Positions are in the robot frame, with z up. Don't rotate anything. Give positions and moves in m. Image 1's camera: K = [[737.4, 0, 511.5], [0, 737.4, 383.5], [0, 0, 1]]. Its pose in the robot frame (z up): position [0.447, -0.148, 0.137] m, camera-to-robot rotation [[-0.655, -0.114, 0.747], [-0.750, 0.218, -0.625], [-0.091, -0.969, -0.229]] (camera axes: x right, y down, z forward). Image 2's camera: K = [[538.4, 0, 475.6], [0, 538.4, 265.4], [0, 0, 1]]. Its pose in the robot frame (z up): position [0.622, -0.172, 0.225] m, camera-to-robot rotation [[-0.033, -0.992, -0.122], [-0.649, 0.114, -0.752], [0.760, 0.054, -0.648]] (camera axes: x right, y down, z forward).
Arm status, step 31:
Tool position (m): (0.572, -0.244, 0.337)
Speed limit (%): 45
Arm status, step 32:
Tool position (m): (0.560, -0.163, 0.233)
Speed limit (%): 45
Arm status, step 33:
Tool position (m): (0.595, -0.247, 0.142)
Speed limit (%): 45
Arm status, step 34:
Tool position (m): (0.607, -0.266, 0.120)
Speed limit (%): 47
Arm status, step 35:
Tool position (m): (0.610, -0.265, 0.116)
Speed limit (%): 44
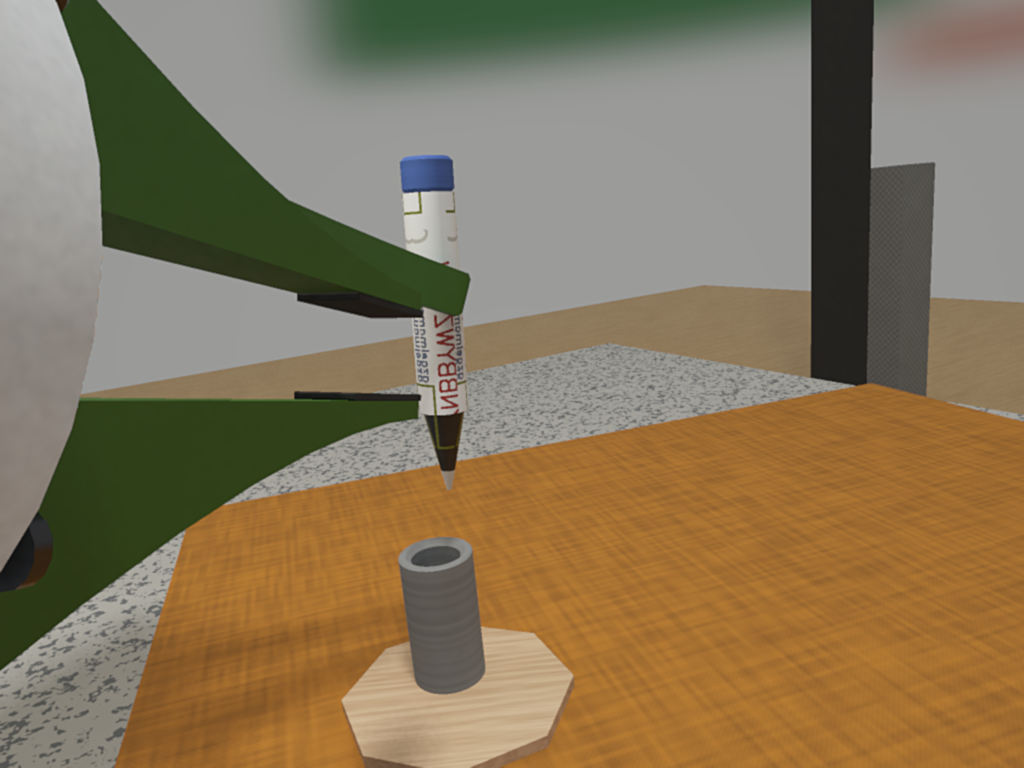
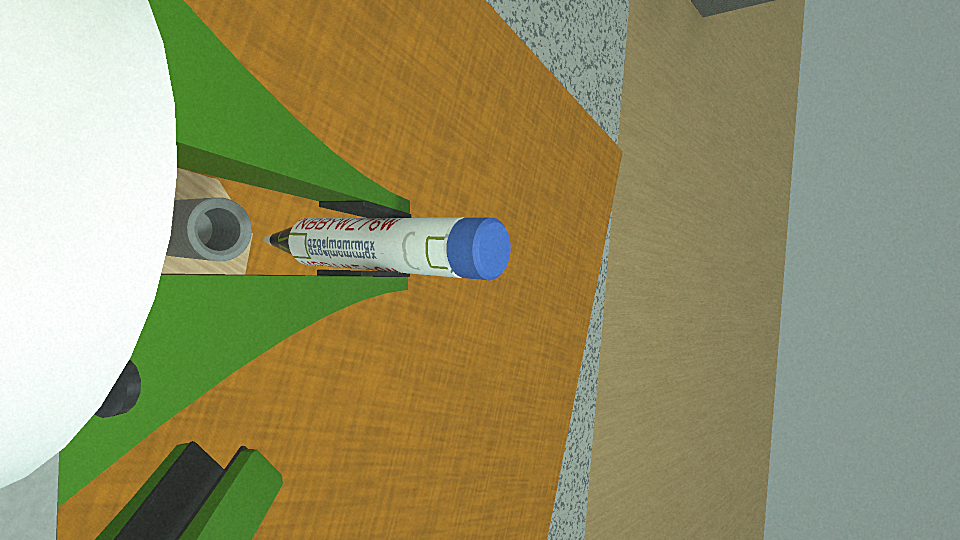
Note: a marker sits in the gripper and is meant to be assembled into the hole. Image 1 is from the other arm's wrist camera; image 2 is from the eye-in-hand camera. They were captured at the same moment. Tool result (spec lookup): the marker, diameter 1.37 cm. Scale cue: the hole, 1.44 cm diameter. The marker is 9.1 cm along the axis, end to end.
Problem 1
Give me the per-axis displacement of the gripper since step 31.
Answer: (0.038, -0.021, -0.221)
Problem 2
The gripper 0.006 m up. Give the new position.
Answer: (0.610, -0.265, 0.122)
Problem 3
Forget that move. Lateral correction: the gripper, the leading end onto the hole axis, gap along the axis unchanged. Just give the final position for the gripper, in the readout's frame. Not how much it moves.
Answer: (0.613, -0.260, 0.116)
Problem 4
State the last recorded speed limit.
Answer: 44%
